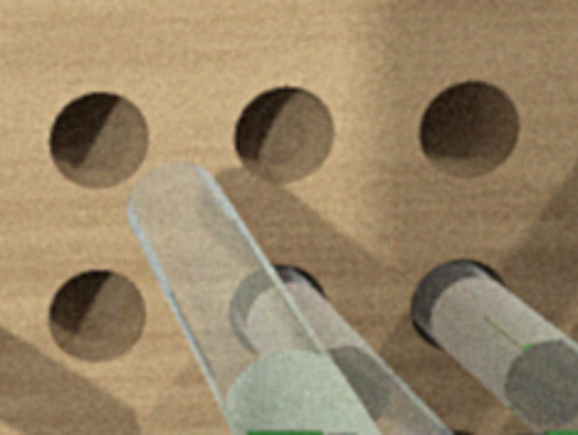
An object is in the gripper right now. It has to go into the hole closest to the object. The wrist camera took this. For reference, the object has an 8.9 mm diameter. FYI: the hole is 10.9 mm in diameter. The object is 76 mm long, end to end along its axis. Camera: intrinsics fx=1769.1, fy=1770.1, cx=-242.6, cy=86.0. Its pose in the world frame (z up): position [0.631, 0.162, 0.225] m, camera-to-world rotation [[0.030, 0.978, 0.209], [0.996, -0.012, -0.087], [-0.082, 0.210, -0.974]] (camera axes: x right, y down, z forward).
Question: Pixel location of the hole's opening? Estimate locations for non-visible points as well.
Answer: [99, 140]
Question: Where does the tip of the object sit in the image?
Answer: [172, 202]
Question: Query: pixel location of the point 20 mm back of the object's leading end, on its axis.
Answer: [226, 297]
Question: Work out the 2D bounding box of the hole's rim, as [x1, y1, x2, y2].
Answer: [48, 91, 149, 188]
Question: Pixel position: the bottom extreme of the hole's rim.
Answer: [96, 189]
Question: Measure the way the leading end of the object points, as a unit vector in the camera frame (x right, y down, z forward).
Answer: [0.00, -0.33, 0.94]
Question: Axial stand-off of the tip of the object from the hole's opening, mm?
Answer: 25.9 mm
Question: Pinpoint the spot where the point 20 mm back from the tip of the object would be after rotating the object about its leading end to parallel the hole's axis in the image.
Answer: [228, 269]
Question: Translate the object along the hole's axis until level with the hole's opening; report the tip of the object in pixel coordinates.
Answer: [117, 137]
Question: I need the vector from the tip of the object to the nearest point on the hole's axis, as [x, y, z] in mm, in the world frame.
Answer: [0.3, -1.9, 0.2]
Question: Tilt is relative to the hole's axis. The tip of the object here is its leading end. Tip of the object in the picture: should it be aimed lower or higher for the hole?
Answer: lower
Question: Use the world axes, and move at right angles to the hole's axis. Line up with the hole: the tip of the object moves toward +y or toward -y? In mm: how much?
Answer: 1.9 mm -y
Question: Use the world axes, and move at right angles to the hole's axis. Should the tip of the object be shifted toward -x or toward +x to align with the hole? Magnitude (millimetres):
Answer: 0.3 mm +x
